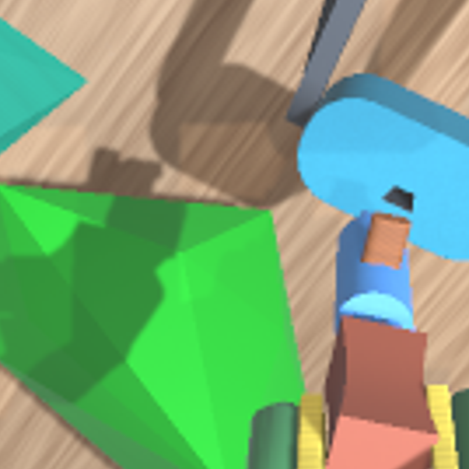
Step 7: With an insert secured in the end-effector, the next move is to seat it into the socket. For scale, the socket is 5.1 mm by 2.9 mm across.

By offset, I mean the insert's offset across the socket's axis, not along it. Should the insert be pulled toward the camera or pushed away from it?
pushed
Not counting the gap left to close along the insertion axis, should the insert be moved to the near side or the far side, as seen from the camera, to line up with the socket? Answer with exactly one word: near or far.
far
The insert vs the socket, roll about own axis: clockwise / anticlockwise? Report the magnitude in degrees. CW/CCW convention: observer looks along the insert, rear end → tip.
Hard to tell from this view: probably between 12 degrees clockwise and 17 degrees anticlockwise. I'd look again from closer, or from another side.
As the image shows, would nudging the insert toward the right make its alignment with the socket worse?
No
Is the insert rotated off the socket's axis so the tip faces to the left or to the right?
Left
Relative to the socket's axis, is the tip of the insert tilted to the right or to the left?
Left
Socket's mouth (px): [400, 198]
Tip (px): [371, 220]
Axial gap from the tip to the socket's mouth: 22 mm
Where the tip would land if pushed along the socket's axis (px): [384, 173]
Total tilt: 6 degrees
